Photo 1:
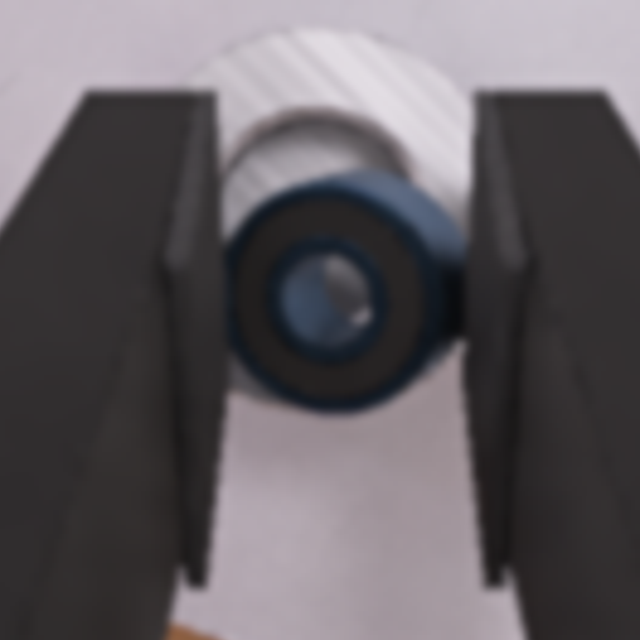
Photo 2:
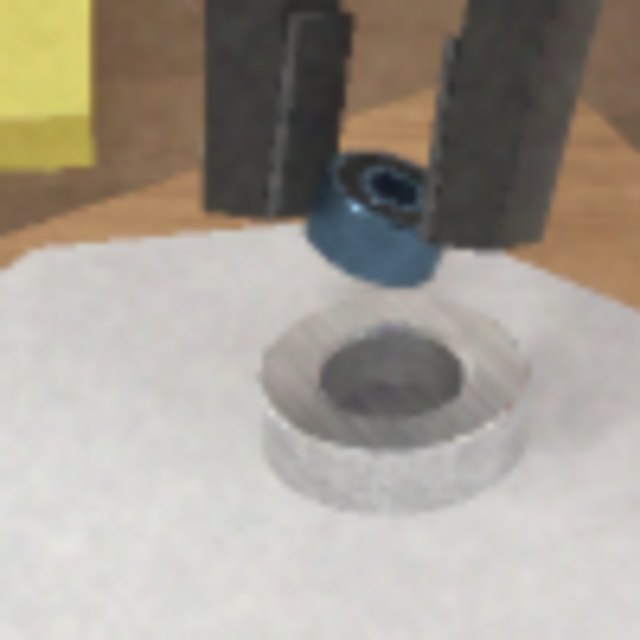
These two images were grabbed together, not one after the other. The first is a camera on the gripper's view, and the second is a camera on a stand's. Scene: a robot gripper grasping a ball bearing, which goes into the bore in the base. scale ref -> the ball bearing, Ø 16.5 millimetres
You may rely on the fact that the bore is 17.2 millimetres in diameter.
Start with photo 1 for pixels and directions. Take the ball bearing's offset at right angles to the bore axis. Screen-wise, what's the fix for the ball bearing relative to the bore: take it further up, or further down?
Take it further up on the screen.
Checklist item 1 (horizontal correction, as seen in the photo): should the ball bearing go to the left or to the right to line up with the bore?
Left
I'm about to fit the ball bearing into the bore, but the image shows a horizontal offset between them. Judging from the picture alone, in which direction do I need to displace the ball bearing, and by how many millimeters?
Left, 3.8 mm.
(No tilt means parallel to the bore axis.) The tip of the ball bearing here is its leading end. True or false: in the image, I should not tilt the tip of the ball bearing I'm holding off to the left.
False
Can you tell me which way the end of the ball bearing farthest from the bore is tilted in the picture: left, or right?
Left
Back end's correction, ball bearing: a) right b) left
a
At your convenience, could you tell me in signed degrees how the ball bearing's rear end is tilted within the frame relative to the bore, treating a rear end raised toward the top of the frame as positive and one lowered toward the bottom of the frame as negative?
-9.8°
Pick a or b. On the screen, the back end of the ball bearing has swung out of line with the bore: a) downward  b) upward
a
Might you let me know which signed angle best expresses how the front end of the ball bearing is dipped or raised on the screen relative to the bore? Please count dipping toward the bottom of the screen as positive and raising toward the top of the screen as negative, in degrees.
-9.8°
